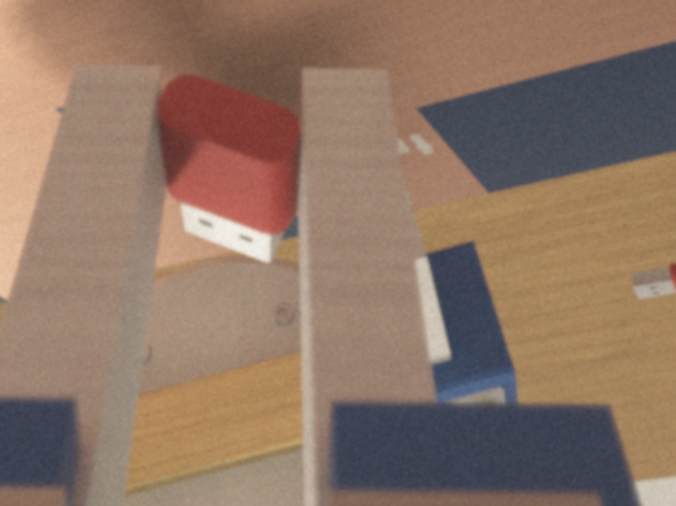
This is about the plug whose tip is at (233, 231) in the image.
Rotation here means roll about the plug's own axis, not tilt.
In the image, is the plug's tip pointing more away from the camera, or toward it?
away

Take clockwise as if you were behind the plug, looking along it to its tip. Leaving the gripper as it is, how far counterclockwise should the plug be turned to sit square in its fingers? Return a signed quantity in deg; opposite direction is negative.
21
